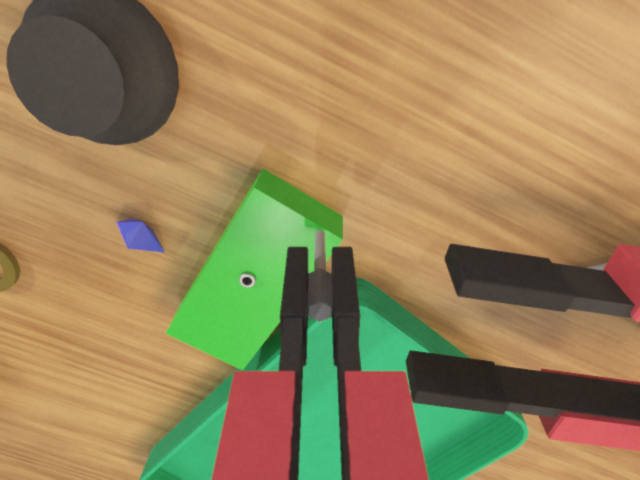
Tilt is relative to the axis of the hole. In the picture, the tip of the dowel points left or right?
left
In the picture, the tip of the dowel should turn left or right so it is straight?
right
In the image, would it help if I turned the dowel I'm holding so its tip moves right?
Yes
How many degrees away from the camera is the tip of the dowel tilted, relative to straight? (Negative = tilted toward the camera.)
-2°
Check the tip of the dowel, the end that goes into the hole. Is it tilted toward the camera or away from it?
Toward the camera
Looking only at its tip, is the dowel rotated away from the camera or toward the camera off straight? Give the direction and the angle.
Toward the camera, 2°
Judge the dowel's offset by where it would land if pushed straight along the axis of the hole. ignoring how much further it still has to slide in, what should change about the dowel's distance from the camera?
make it farther
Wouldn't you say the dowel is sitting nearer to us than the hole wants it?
Yes
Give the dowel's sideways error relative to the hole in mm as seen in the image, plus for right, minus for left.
+27.8 mm
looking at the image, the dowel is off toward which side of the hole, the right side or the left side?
the right side
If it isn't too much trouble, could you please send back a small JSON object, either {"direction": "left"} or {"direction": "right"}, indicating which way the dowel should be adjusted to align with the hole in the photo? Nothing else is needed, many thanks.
{"direction": "left"}
